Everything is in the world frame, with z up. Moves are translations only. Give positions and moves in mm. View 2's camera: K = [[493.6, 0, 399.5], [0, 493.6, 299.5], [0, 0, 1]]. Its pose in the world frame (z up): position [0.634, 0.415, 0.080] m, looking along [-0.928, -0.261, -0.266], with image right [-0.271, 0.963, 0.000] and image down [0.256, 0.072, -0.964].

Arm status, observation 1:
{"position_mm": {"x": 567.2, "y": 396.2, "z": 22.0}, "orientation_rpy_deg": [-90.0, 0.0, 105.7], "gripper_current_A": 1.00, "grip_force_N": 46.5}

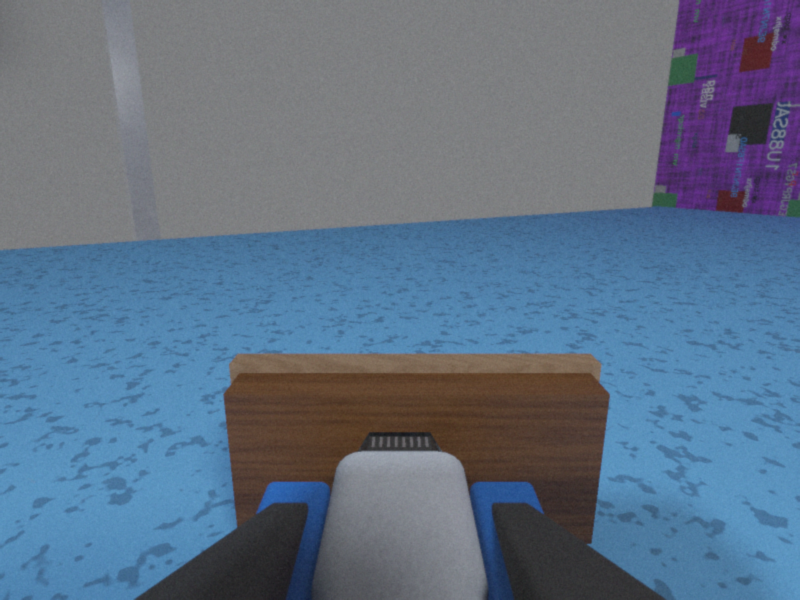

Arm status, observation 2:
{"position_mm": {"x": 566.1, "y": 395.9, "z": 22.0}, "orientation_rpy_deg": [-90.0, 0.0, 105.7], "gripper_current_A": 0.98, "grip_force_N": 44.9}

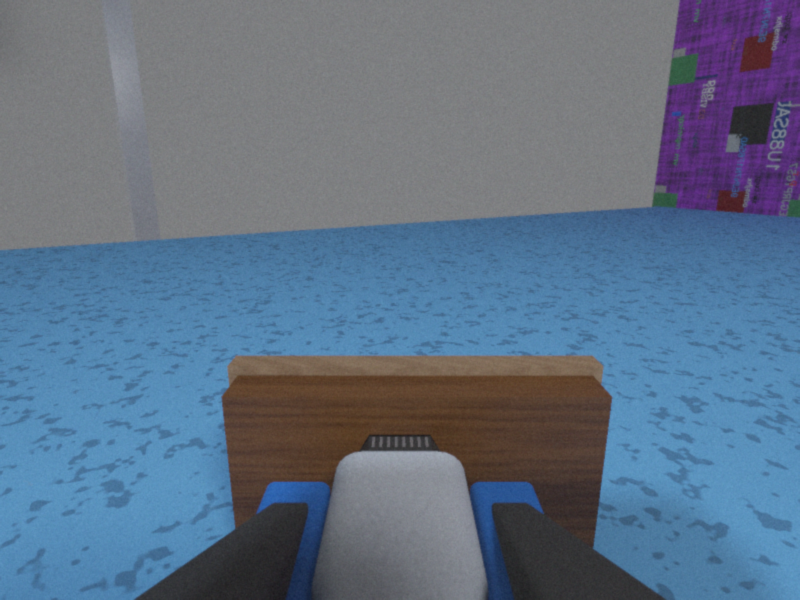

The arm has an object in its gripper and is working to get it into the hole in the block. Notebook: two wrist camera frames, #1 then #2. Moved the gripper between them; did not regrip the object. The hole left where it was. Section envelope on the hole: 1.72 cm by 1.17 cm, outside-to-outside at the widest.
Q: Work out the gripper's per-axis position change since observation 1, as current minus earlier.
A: {"x": -1.1, "y": -0.3, "z": 0.0}
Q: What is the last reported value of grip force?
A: 44.9 N
